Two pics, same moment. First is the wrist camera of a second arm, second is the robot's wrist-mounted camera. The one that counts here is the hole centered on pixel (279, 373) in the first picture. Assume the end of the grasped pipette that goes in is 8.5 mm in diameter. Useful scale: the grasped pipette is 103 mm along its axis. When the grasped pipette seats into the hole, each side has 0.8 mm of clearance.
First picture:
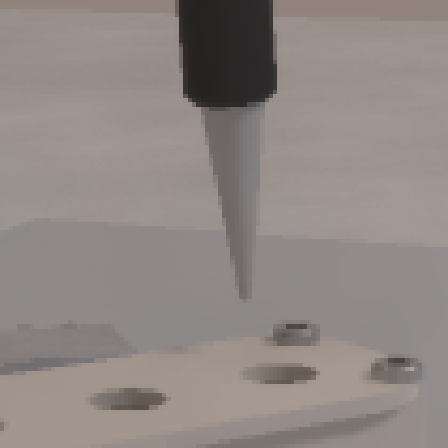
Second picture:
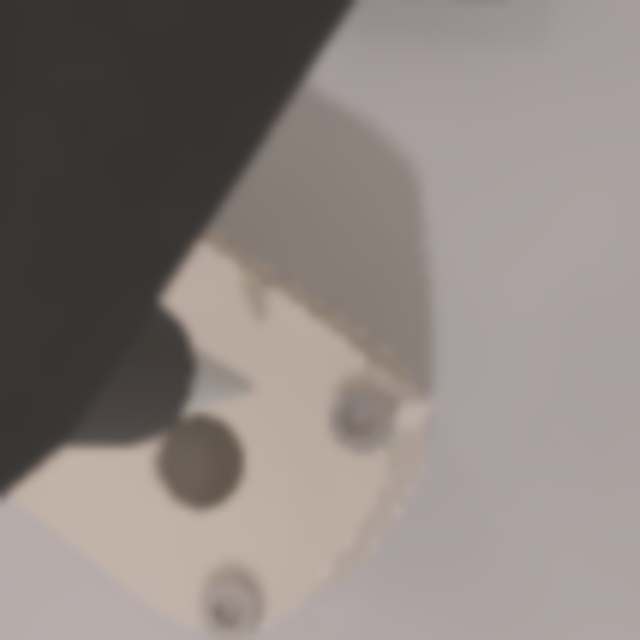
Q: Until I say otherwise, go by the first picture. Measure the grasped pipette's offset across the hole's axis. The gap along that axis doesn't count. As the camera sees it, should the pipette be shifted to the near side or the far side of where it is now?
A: the near side
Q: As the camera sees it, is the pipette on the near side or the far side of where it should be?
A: the far side
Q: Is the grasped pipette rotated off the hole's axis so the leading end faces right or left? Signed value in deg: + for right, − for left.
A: 3.7
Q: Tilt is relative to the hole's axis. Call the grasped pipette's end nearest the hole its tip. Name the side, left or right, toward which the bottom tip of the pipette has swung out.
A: right
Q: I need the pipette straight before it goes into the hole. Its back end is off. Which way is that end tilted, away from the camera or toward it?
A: Toward the camera.
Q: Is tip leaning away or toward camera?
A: away
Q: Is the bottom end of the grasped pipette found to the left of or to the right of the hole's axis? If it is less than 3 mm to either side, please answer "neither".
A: Left
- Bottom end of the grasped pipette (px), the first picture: (246, 298)
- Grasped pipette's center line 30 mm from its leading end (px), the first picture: (229, 73)
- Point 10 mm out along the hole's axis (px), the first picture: (278, 297)
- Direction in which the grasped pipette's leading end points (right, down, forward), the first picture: [0.07, 0.95, 0.30]
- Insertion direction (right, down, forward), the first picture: [0.01, 0.97, 0.24]
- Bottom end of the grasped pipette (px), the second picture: (245, 387)
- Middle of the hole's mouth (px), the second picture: (198, 461)
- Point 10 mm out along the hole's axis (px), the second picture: (167, 465)
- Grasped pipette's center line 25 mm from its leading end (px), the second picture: (137, 371)
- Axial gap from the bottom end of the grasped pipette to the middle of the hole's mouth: 7.8 mm
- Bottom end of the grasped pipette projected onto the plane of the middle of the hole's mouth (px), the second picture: (266, 388)
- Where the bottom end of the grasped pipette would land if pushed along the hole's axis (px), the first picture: (246, 355)
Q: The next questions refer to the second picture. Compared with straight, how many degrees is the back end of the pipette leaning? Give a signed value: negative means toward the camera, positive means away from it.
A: +4.4°
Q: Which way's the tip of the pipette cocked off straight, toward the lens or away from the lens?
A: Toward
